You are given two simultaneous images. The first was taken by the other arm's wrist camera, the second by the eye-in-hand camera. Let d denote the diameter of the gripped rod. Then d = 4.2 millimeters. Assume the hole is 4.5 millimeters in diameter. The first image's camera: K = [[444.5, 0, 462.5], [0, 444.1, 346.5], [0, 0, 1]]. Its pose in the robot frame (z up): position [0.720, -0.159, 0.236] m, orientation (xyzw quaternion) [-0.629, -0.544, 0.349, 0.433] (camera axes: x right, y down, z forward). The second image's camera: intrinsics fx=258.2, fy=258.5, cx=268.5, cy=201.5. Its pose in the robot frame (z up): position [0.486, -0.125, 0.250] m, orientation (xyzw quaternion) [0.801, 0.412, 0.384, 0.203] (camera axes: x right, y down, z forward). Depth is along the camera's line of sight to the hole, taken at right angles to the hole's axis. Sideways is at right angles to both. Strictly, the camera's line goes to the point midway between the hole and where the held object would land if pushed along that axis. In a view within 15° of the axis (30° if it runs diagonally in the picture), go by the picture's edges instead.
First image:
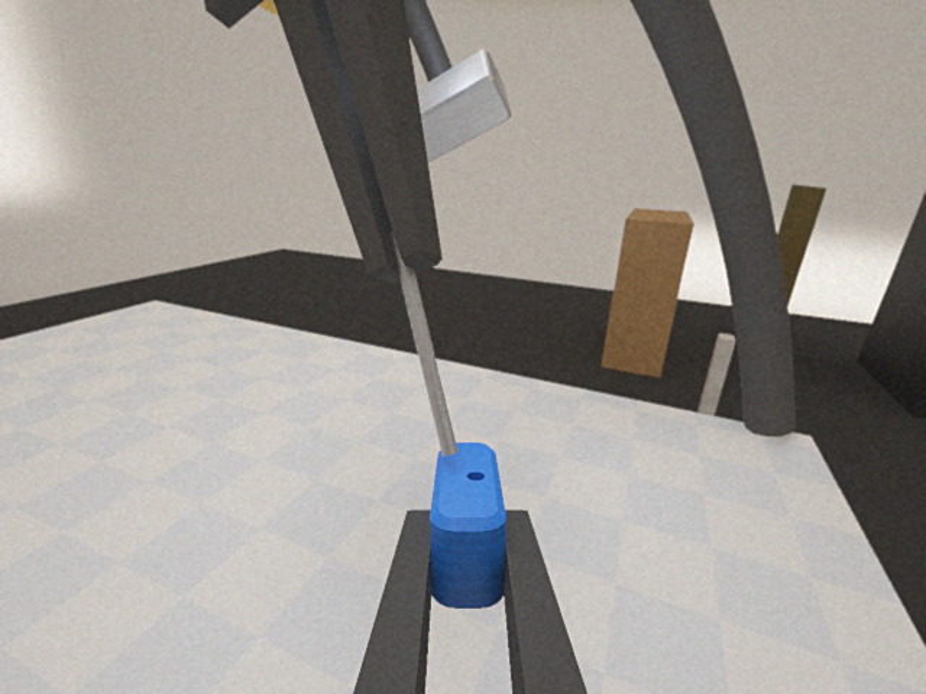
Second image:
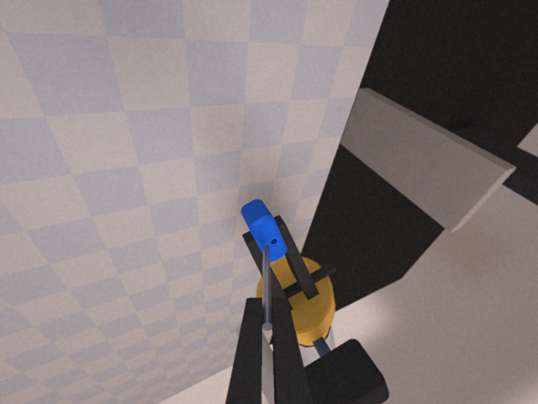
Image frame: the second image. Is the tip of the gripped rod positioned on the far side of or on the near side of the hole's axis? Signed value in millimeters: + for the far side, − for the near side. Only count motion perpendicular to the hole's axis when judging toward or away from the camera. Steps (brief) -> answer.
The second image: tip at (266, 247), hole at (274, 241)
The first image: tip at (450, 454), hole at (475, 476)
Let g be the gap along the axis, d the offset away from the second image's camera, and s the offset to the right in the second image
s ≈ -6.3 mm
In the second image it looks 0.7 mm out along the axis: 0.75 g + 0.66 d + 0.02 s = 0.7
In the first image it looks 5.3 mm out along the axis: 0.88 g - 0.47 d + 0.03 s = 5.3
Solving: g = 4.3 mm, d = -3.6 mm
So: -3.6
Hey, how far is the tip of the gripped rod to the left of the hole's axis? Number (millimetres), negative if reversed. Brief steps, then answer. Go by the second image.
Tip at (266, 247), hole at (274, 241)
Gap along the axis ≈ 4.3 mm
Pushed straight in, it lands at (263, 243)
Its miss has a component of 9.8 px left
Scale that way ≈ 1.55 px/mm
Offset = 9.8 / 1.55 = 6.3 mm
So: 6.3
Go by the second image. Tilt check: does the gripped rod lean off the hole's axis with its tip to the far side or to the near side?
Far side
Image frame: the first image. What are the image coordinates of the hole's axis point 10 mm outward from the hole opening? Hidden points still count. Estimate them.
(476, 438)
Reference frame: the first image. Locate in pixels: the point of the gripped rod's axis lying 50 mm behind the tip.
(406, 272)
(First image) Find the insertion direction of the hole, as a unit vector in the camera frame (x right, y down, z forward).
[0.00, 0.98, 0.21]
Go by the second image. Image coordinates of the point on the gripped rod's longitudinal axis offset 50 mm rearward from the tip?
(267, 305)
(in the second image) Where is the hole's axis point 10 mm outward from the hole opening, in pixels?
(280, 252)
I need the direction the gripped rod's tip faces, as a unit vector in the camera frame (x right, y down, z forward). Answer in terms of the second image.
[-0.02, -0.35, 0.94]
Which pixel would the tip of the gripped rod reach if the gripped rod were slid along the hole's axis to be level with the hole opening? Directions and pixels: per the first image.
(450, 469)
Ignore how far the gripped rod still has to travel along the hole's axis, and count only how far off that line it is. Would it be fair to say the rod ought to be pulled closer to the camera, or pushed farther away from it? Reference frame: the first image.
pulled
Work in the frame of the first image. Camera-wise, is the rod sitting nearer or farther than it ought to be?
farther
